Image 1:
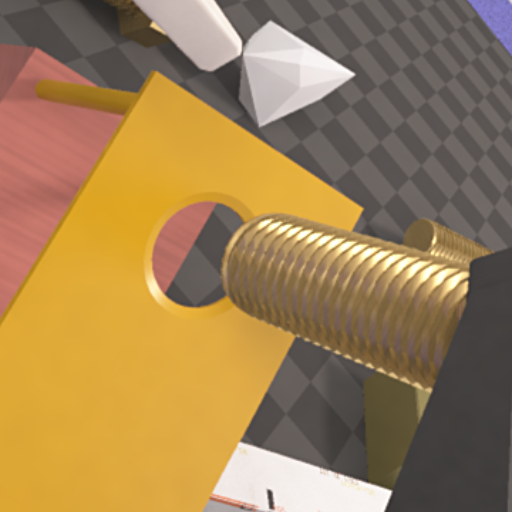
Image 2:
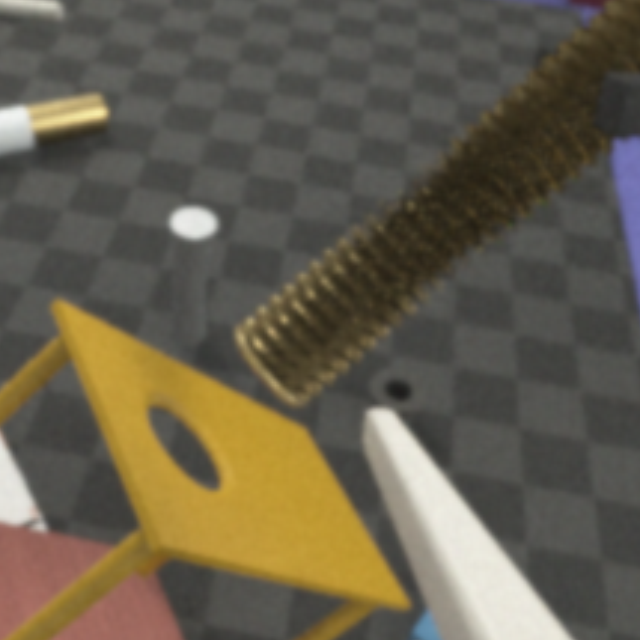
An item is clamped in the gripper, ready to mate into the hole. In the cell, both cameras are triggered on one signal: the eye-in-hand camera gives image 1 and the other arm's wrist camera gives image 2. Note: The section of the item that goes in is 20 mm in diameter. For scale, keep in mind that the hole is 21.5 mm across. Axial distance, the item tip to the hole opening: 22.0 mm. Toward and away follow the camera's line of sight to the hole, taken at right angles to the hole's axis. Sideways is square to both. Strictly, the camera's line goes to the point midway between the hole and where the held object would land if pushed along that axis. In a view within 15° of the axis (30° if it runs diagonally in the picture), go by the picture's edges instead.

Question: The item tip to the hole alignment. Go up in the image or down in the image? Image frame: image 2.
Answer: Down
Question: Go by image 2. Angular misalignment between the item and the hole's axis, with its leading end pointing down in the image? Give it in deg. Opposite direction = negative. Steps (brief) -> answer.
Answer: Leading end at (268, 368)
50 mm back along its center line: (484, 184)
If it were straight, that would be at (484, 184)
The difference has a component of 0.0 px down in the image
At about 5.85 px/mm, that's 0.0 / 5.85 = 0.0 mm
Its tail end leans asin(0.0 / 50) = 0° that way
Answer: 0
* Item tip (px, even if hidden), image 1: (267, 263)
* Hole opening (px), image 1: (205, 255)
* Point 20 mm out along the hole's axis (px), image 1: (256, 274)
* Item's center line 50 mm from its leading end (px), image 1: (433, 321)
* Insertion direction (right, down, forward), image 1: [-0.67, -0.09, 0.74]
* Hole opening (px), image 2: (190, 442)
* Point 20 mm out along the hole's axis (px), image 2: (266, 378)
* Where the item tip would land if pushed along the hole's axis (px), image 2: (183, 440)
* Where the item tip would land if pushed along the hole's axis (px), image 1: (211, 244)
